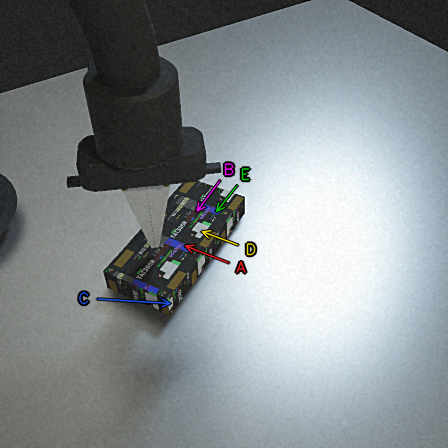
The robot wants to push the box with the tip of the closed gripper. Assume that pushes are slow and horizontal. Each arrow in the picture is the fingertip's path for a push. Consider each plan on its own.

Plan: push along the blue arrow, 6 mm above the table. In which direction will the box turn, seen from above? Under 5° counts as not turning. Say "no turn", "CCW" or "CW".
CCW

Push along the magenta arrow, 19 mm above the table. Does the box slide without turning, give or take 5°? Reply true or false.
true

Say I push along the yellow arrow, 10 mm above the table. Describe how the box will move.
It slides, and turns counterclockwise by about 20° (seen from above).
